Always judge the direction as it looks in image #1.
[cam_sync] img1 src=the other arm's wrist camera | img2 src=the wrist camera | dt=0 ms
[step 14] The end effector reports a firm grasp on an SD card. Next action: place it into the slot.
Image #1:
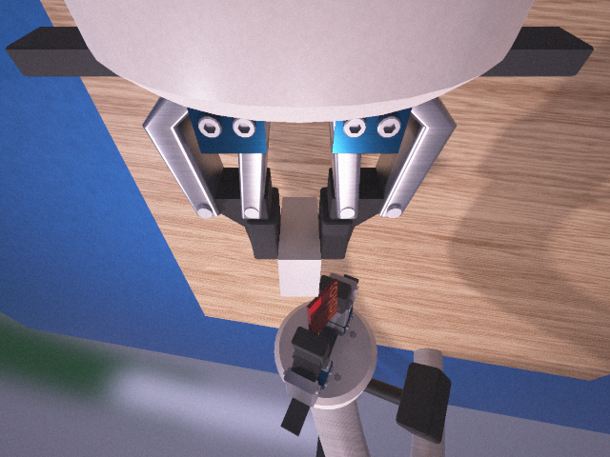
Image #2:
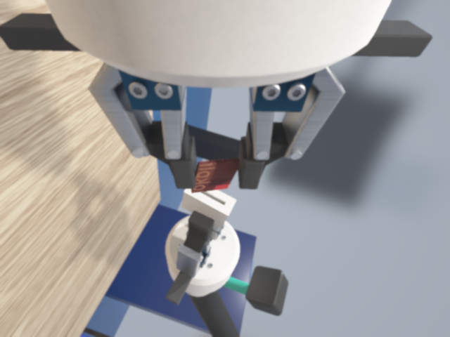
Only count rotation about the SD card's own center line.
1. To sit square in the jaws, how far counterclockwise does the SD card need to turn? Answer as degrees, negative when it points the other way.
+15

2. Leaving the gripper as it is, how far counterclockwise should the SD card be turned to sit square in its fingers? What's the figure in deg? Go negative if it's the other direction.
+15

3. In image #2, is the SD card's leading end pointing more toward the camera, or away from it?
away
